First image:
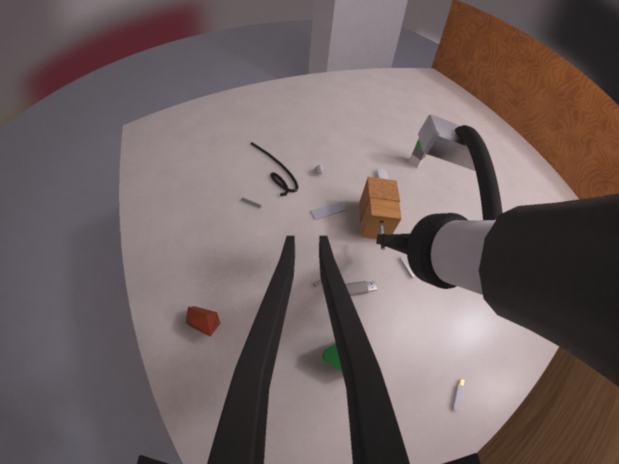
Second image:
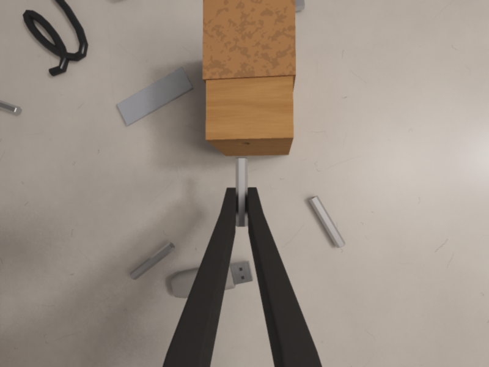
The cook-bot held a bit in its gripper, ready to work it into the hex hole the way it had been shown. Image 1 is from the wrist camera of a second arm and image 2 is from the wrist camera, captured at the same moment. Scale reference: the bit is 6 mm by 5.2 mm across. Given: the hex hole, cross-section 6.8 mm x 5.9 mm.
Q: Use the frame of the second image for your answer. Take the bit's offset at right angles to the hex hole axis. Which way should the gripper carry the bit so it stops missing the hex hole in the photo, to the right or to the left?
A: It should carry it to the right.
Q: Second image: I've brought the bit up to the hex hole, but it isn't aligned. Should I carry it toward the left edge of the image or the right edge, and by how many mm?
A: The right edge, 0.9 mm
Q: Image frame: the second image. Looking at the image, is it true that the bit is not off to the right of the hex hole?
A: Yes
